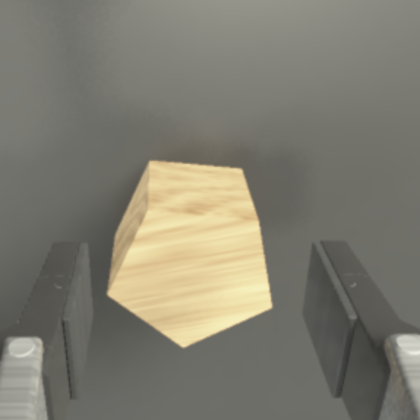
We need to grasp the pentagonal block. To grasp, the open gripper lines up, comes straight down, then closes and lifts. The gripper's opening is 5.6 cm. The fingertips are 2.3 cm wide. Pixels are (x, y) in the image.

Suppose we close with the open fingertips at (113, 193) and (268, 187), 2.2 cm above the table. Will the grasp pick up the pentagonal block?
Yes
